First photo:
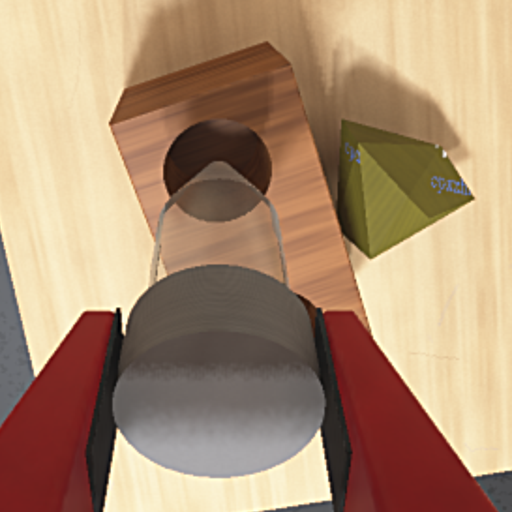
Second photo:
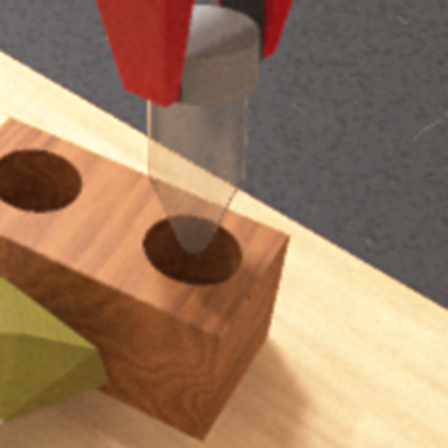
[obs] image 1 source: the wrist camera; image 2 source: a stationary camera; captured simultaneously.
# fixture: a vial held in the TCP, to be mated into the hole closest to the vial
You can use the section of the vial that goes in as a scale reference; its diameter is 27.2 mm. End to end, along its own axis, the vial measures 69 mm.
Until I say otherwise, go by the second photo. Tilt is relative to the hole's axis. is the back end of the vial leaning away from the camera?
yes
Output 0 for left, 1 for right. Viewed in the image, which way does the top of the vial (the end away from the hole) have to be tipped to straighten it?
1
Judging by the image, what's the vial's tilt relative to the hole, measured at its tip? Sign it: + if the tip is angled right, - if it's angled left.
7°
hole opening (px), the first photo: (217, 171)
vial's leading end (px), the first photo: (218, 172)
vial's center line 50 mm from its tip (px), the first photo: (218, 316)
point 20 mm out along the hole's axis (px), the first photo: (223, 201)
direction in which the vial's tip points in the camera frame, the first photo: [0.00, -0.42, 0.91]
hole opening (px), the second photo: (192, 249)
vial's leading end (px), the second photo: (194, 246)
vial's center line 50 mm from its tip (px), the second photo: (197, 92)
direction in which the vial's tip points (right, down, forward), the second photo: [0.05, 0.92, 0.39]
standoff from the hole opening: 1.8 mm
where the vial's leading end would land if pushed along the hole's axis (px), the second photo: (193, 250)
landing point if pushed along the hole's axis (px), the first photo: (218, 170)
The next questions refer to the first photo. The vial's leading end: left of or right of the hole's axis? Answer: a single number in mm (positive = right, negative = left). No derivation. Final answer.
0.2
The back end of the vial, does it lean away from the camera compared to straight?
Yes
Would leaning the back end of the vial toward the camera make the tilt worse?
No
